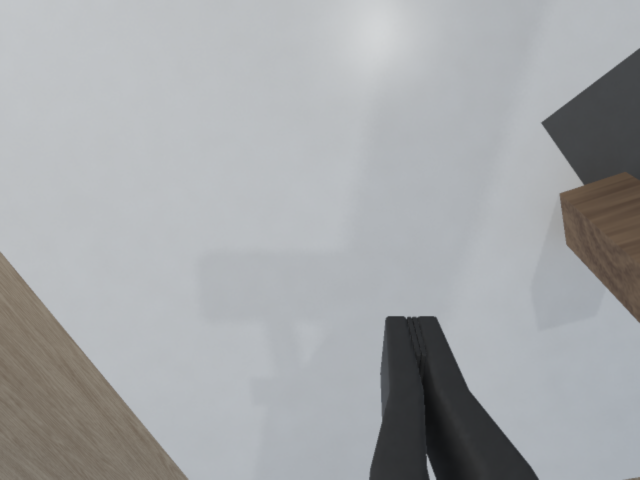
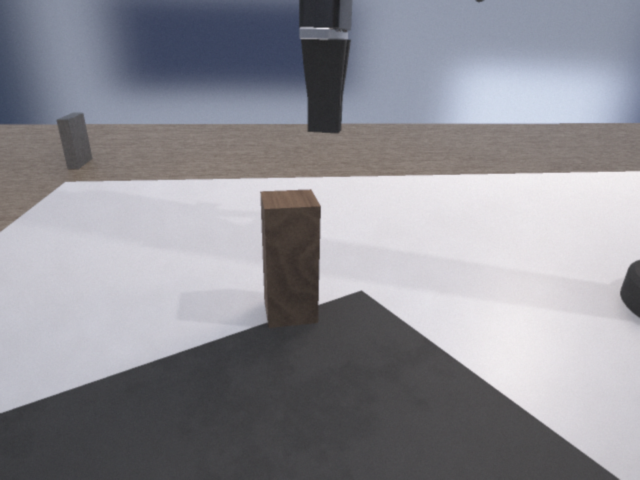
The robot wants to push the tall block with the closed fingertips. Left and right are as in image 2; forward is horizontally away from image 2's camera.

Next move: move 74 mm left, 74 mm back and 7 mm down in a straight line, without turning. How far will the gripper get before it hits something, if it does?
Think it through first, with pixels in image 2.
Path of the gripper's tip: (324, 130) to (200, 165)
Height above the table: 92 mm to 84 mm
Nothing is in the way.
Answer: All the way
